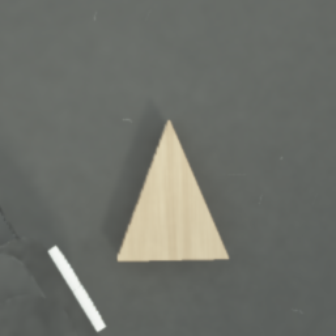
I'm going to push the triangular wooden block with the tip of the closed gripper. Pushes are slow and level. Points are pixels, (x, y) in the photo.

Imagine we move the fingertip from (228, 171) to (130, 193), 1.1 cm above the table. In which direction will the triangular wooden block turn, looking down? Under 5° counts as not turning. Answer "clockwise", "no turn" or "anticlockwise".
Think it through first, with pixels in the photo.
In the photo, it goes mostly left.
The center of mass is at (170, 210).
The push's line passes above the center of mass.
Pushing left, above the center of mass, turns it counterclockwise.
Answer: anticlockwise
